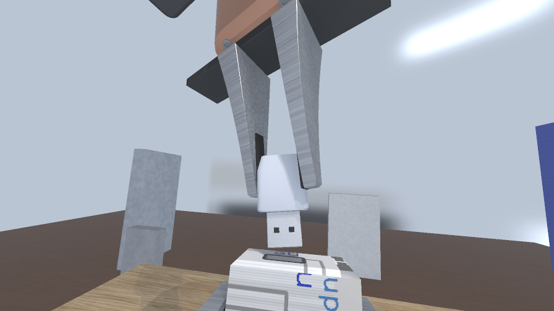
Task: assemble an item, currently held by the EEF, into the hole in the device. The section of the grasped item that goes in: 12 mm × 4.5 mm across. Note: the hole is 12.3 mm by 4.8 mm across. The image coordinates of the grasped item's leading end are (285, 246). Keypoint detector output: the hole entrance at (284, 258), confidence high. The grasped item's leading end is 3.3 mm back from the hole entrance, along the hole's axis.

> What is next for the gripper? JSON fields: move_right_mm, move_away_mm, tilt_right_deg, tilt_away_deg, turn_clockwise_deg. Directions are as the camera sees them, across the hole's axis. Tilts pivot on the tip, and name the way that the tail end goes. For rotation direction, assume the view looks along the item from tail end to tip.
{"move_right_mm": -0.1, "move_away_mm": -2.2, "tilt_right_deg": 7, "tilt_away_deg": -2, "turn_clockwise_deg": 2}
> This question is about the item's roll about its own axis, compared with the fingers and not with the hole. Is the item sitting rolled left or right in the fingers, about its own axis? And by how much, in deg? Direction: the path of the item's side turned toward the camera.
Right, 29°
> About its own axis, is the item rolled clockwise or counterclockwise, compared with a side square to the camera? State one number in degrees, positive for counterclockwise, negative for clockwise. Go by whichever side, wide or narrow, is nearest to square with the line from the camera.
-2
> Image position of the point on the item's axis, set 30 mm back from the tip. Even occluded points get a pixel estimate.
(280, 164)
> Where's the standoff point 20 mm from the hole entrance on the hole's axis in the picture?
(287, 198)
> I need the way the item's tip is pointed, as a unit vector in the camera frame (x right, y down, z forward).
[0.05, 0.95, -0.30]
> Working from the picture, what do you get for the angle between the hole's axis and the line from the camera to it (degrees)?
75°
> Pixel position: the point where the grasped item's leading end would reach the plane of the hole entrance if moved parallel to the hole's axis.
(284, 256)
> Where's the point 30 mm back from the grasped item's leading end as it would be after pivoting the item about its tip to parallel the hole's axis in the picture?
(289, 163)
